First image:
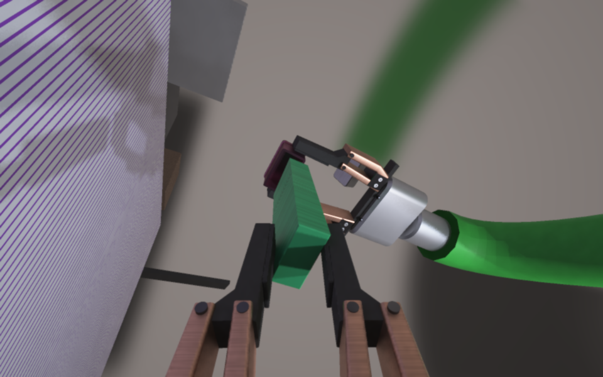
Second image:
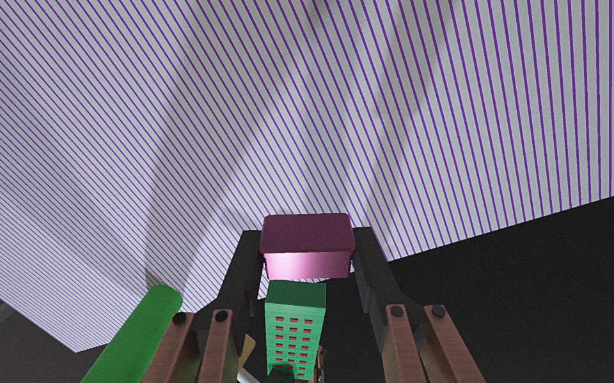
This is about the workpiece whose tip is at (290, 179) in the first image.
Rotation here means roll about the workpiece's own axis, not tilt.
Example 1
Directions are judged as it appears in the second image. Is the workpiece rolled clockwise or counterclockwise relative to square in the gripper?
counterclockwise
